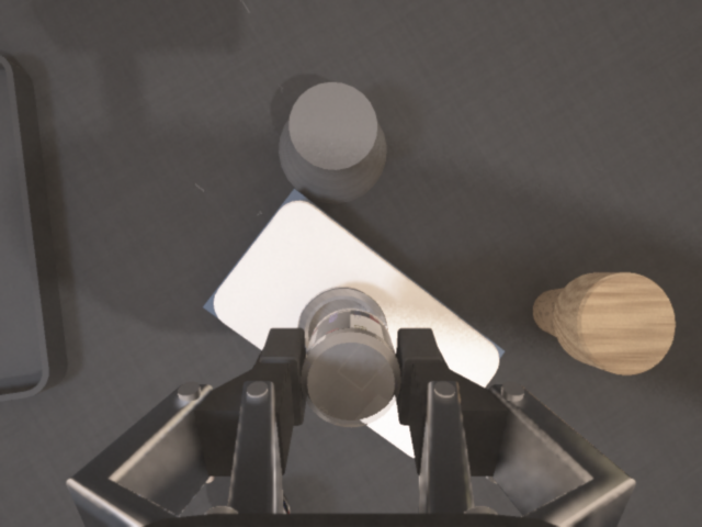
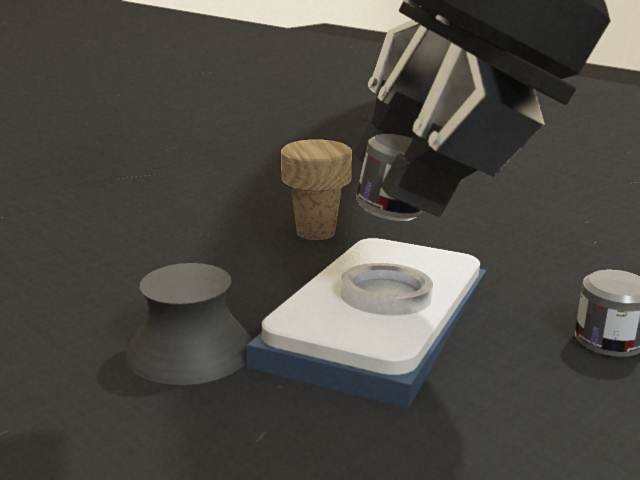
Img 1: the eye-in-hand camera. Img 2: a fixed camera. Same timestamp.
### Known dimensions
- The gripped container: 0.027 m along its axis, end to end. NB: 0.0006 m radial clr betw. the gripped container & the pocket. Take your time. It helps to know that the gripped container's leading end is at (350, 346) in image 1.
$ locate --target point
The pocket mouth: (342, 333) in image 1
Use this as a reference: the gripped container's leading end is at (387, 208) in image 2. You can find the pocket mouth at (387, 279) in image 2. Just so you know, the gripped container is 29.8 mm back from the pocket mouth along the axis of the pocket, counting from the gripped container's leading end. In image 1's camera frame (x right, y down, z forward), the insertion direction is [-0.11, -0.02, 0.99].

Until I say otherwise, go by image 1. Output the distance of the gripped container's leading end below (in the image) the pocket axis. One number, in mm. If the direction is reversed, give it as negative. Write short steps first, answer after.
Leading end at (350, 346), pocket at (342, 333)
Gap along the axis ≈ 29.8 mm
Pushed straight in, it lands at (342, 329)
Its miss has a component of 4.6 px up in the image
Scale that way ≈ 2.5 px/mm
Offset = 4.6 / 2.5 = 1.8 mm
=> -1.8
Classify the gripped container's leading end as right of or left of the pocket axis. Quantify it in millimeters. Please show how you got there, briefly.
Leading end at (350, 346), pocket at (342, 333)
Gap along the axis ≈ 29.8 mm
Pushed straight in, it lands at (342, 329)
Its miss has a component of 0.1 px left
Scale that way ≈ 2.49 px/mm
Offset = 0.1 / 2.49 = 0.0 mm
=> 0.0 mm
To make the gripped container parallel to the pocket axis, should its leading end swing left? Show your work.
Leading end at (350, 346)
20 mm back along its center line: (350, 372)
If it were straight, that would be at (359, 363)
The difference has a component of 7.9 px left
At about 3.63 px/mm, that's 7.9 / 3.63 = 2.2 mm
Its tail end leans asin(2.2 / 20) = 6° that way, so its leading end points right
=> yes
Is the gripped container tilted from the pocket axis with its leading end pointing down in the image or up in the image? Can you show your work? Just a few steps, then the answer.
Leading end at (350, 346)
20 mm back along its center line: (350, 372)
If it were straight, that would be at (359, 363)
The difference has a component of 9.7 px down in the image
At about 3.64 px/mm, that's 9.7 / 3.64 = 2.7 mm
Its tail end leans asin(2.7 / 20) = 8° that way, so its leading end points up in the image
=> up
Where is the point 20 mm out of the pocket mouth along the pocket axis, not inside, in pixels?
(348, 345)
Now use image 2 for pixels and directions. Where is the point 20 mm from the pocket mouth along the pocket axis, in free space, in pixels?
(390, 232)
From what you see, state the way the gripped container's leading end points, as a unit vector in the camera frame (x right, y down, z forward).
[-0.19, 0.90, 0.40]
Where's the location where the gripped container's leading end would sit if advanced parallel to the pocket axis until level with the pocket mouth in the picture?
(382, 279)
